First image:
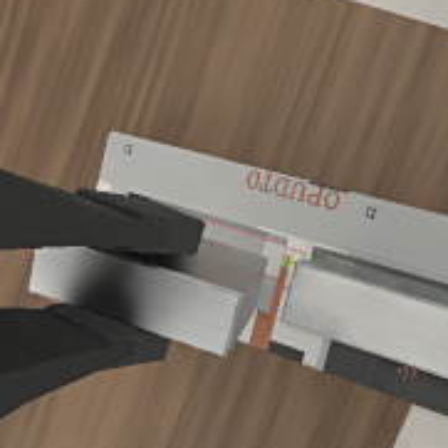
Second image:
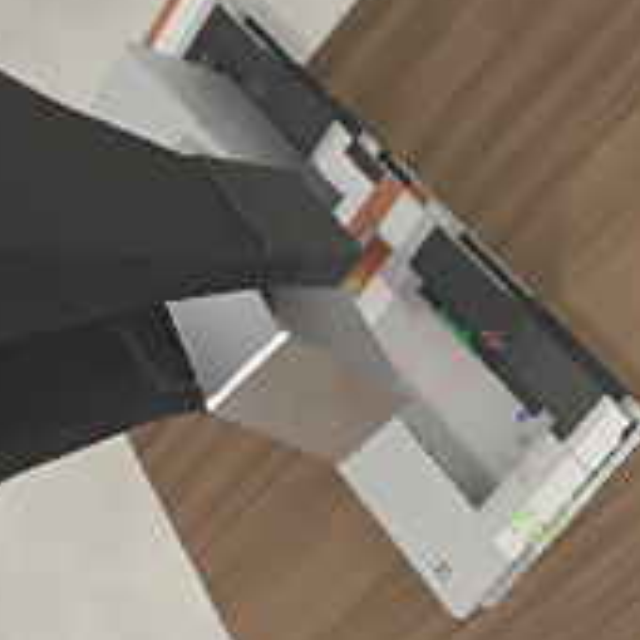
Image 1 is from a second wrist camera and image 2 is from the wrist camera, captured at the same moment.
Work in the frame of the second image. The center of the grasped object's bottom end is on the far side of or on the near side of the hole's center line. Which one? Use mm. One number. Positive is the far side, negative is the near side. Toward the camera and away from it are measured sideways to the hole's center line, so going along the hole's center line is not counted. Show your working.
The second image: leading end at (322,330), hole at (417,359)
The first image: leading end at (174,257), hole at (194,250)
Let g be the gap along the axis, d the offset away from the second image's camera, and s the offset downward in the second image
s ≈ -4.5 mm
In the second image it looks 16.8 mm out along the axis: 0.55 g + 0.83 d + 0.02 s = 16.8
In the first image it looks 5.3 mm out along the axis: 0.47 g - 0.8 d + 0.38 s = 5.3
Solving: g = 23.3 mm, d = 4.9 mm
Final answer: 4.9
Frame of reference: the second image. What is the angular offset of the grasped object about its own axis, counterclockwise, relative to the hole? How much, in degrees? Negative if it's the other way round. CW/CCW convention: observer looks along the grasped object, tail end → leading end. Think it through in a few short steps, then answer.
Across its leading end, its midline runs from (293,358) to (351,302)
Matched to the hole, that would run from (294,359) to (350,300)
So it's rolled about 4° clockwise
Final answer: -4
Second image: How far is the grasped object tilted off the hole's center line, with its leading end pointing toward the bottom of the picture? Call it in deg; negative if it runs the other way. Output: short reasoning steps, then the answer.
Leading end at (322,330)
10 mm back along its center line: (285,310)
If it were straight, that would be at (285,328)
The difference has a component of 18.1 px toward the top of the picture
At about 5.93 px/mm, that's 18.1 / 5.93 = 3.1 mm
Its tail end leans asin(3.1 / 10) = 18° that way, so its leading end points toward the bottom of the picture
Final answer: 18
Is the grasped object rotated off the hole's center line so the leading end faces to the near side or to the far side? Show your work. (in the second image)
Leading end at (322,330)
10 mm back along its center line: (285,310)
If it were straight, that would be at (285,328)
The difference has a component of 2.4 px to the far side
At about 4.53 px/mm, that's 2.4 / 4.53 = 0.5 mm
Its tail end leans asin(0.5 / 10) = 3° that way, so its leading end points to the near side
Final answer: Near side
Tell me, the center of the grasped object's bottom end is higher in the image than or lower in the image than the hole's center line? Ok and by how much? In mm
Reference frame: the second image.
Higher, 4.5 mm
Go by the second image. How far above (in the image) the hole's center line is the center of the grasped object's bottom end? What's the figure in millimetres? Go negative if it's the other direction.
4.5
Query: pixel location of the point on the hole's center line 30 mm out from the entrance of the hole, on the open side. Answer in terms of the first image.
(141,249)
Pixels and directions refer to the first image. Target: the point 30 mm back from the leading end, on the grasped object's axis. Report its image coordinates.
(133,290)
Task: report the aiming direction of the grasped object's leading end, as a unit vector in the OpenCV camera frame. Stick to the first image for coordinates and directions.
[0.20, -0.29, 0.94]
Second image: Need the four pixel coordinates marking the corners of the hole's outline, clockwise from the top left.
(364,220), (552,421), (474,511), (302,307)
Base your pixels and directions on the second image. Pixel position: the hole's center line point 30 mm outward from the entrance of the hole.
(318,356)
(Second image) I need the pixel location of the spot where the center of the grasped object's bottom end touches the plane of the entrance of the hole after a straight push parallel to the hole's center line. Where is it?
(397,335)
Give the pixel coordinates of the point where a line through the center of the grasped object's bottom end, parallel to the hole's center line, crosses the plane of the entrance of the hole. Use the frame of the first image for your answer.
(212,257)
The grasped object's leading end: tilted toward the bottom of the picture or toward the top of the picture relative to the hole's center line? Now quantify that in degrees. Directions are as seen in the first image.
Up, 15°
